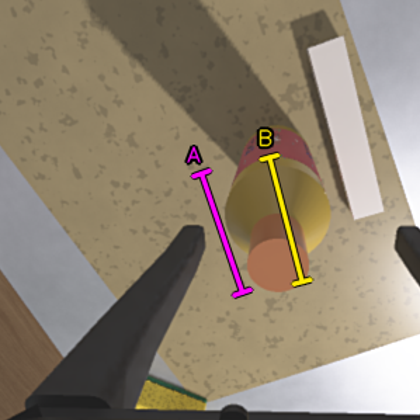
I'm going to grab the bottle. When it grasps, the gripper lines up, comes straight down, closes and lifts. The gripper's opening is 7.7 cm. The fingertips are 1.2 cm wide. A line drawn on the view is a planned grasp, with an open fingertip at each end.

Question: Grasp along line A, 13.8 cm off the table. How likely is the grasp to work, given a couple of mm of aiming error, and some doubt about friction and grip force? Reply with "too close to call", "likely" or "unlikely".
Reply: unlikely
